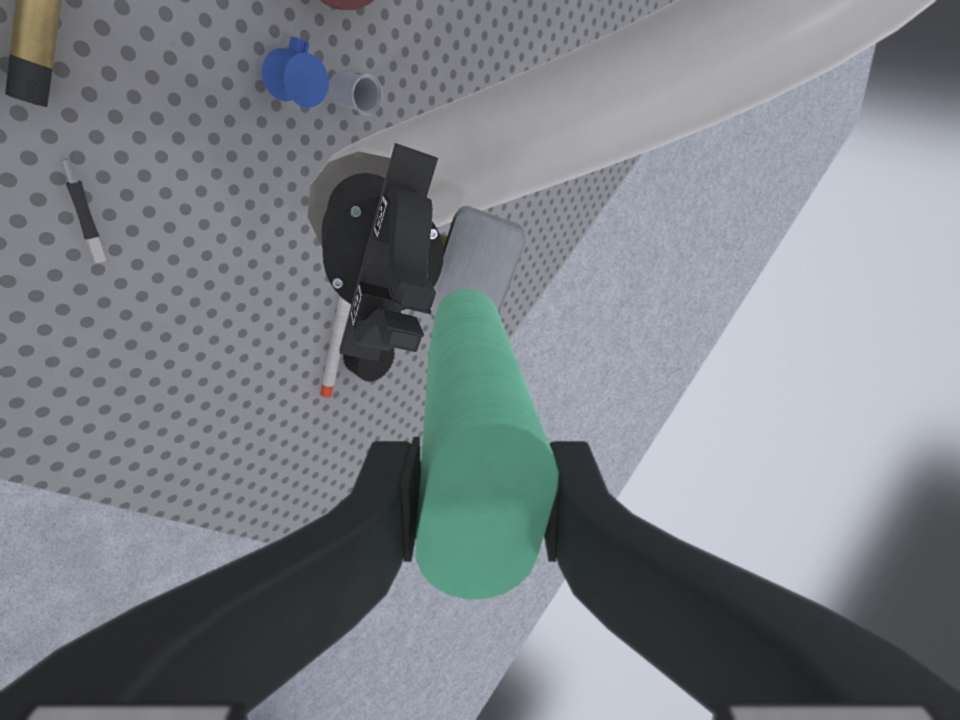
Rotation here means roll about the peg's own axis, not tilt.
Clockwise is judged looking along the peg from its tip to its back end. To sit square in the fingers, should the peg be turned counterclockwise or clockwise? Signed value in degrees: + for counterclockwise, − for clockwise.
-11
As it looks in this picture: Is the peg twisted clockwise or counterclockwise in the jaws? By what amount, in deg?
Clockwise, 11°
